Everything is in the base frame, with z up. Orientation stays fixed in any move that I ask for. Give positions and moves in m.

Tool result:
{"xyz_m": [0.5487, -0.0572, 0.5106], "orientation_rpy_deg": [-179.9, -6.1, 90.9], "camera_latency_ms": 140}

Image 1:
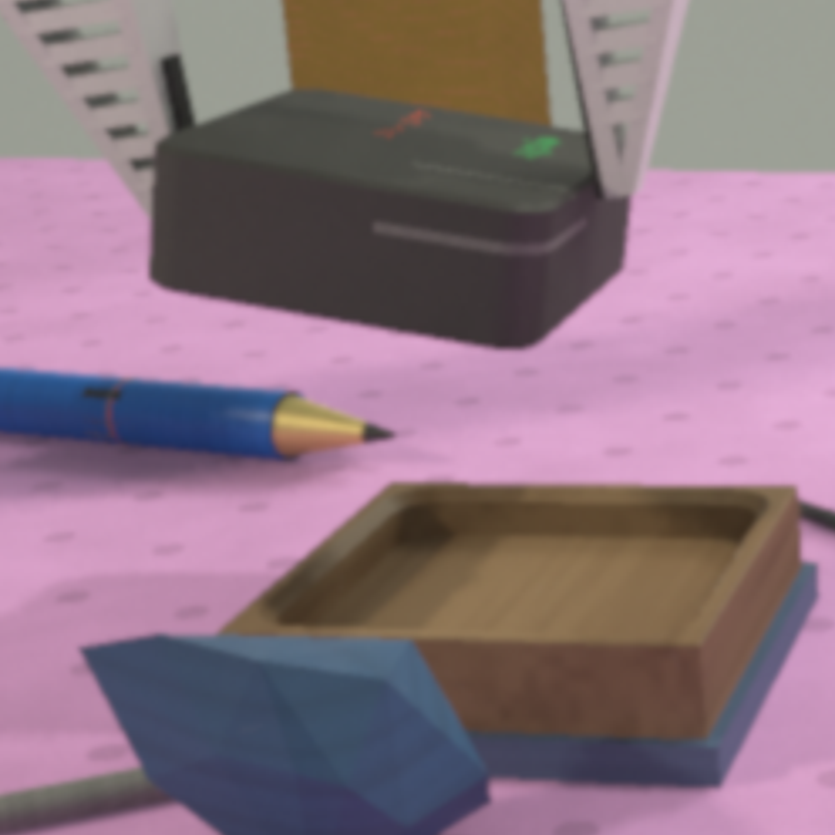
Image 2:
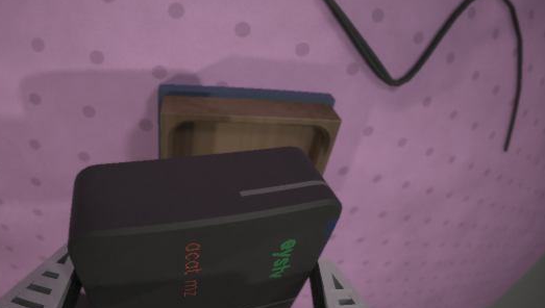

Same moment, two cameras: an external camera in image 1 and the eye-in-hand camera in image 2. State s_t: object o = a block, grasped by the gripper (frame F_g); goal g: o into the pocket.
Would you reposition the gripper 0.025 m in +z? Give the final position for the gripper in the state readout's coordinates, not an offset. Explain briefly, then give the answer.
Now at [0.5487, -0.0572, 0.5106]
Move by [0.0000, 0.0000, 0.0250]
x: 0.5487 + 0.0000 = 0.5487
y: -0.0572 + 0.0000 = -0.0572
z: 0.5106 + 0.0250 = 0.5356
So: [0.5487, -0.0572, 0.5356]

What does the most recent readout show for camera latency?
140 ms
